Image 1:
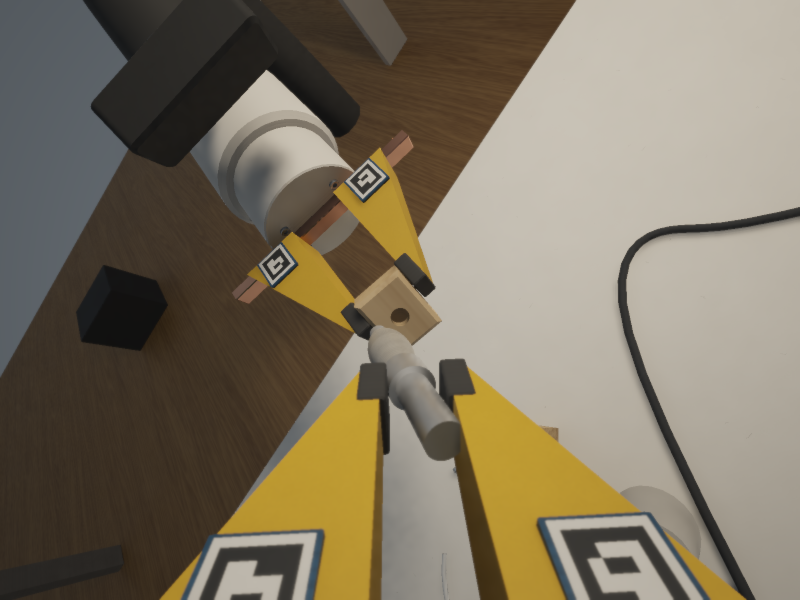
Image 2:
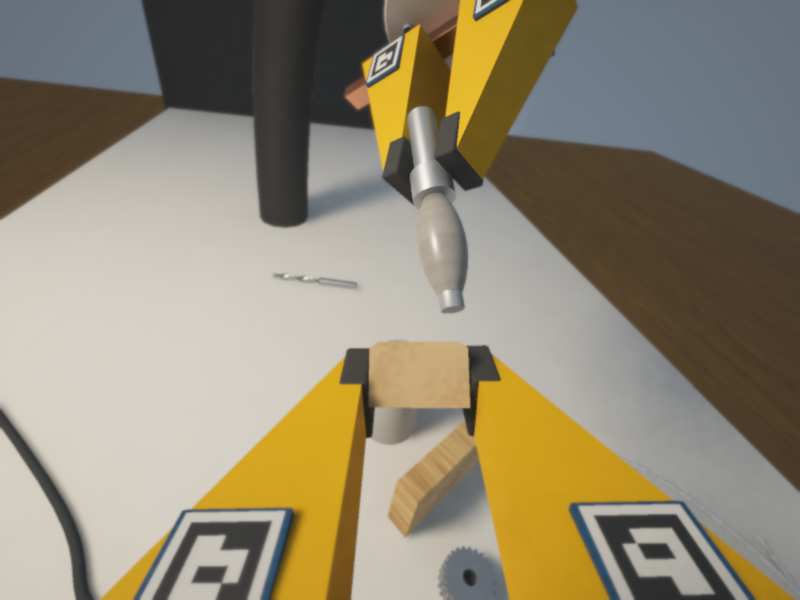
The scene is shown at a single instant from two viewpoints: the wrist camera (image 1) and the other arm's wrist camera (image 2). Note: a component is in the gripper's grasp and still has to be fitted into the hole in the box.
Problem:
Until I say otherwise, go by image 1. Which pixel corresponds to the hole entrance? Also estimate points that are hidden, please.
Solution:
(400, 317)
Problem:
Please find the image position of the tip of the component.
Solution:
(378, 333)
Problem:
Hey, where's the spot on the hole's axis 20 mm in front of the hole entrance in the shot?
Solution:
(405, 332)
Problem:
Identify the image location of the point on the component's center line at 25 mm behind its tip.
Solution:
(393, 358)
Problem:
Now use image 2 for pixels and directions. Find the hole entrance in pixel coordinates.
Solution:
(419, 347)
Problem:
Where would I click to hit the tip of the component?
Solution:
(452, 310)
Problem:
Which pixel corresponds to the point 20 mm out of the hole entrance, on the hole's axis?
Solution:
(418, 280)
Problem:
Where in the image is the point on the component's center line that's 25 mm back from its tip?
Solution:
(440, 233)
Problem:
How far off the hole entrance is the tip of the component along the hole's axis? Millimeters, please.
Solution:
10.2 mm
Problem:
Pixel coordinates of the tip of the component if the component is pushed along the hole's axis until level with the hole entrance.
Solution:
(453, 345)
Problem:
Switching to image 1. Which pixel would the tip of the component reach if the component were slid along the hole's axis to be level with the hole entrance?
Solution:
(377, 325)
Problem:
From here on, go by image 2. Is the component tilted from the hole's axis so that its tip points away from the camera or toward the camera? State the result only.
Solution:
Toward
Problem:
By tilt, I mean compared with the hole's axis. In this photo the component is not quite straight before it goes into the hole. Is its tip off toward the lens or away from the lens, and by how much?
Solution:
Toward the lens, 6°
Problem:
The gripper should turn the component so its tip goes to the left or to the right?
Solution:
So the tip goes to the left.
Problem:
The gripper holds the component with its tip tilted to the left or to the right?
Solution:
The tip is tilted to the right.
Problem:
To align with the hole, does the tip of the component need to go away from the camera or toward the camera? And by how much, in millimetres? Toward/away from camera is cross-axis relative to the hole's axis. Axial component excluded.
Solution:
3.1 mm away
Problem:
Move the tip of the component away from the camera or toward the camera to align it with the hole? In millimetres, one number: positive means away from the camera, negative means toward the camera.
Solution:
3.1
